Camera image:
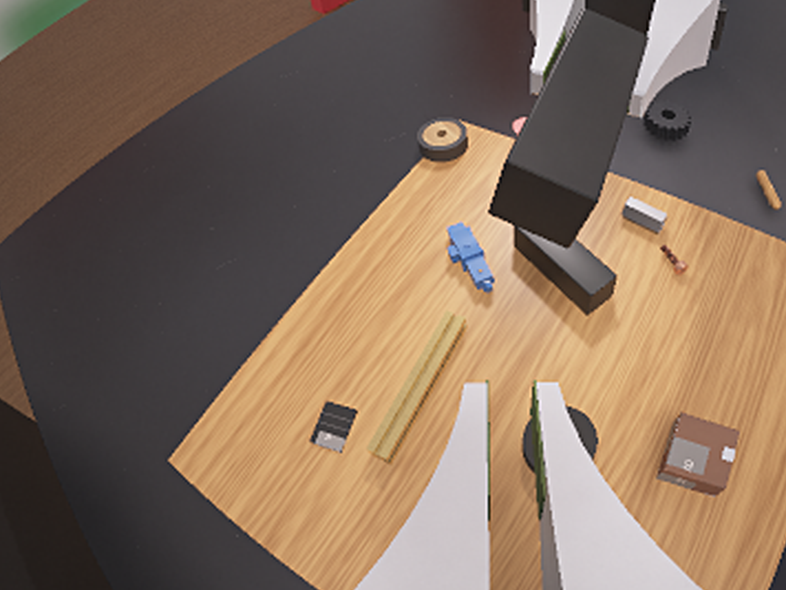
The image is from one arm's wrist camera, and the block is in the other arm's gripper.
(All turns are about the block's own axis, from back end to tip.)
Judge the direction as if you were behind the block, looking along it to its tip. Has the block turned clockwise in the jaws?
No
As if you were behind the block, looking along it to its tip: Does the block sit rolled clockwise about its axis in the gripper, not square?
No
